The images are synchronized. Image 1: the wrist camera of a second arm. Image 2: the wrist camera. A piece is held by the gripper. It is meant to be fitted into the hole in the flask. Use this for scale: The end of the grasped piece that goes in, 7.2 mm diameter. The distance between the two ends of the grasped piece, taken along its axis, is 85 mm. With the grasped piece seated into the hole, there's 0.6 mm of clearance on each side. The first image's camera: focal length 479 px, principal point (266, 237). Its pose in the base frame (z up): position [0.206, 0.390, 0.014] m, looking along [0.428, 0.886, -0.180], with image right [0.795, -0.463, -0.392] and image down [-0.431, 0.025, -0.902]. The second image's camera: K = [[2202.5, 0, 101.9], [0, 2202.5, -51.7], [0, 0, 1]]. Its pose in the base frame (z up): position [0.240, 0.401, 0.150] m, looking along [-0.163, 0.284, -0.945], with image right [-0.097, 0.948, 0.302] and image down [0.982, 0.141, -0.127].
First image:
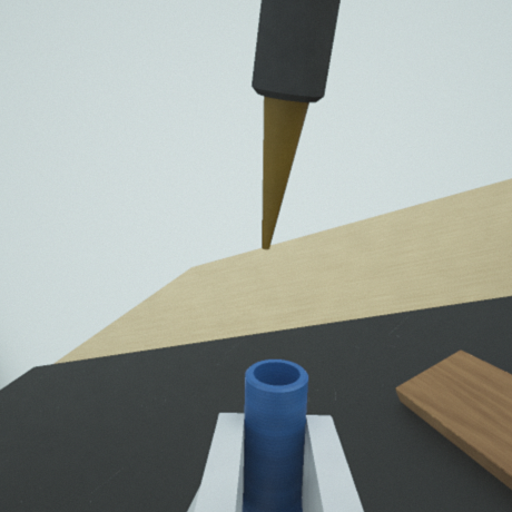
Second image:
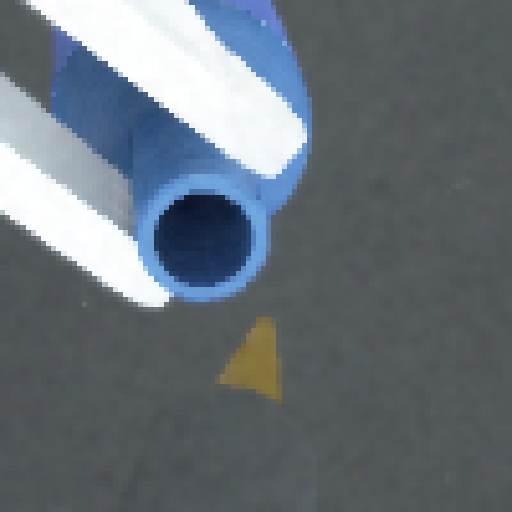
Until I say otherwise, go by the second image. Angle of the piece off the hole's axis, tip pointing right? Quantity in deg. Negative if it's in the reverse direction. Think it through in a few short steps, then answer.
Tip at (265, 326)
30 mm back along its center line: (221, 496)
If it were straight, that would be at (308, 505)
The difference has a component of 83.6 px left
At about 16.53 px/mm, that's 83.6 / 16.53 = 5.1 mm
Its rear end leans asin(5.1 / 30) = 10° that way, so its tip points right
So: 10
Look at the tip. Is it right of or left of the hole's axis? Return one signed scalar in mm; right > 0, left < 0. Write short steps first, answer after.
Tip at (265, 326), hole at (203, 239)
Gap along the axis ≈ 22.4 mm
Pushed straight in, it lands at (241, 230)
Its miss has a component of 39.3 px right
Scale that way ≈ 11.93 px/mm
Offset = 39.3 / 11.93 = 3.3 mm
So: 3.3
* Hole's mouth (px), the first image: (276, 373)
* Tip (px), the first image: (265, 248)
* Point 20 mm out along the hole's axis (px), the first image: (280, 265)
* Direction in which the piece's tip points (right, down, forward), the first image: [-0.13, 0.92, 0.36]
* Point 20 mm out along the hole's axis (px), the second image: (219, 324)
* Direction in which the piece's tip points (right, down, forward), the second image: [0.16, -0.18, 0.97]
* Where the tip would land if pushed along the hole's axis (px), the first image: (262, 367)
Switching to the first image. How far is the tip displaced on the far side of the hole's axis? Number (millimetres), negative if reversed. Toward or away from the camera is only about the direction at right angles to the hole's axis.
1.9
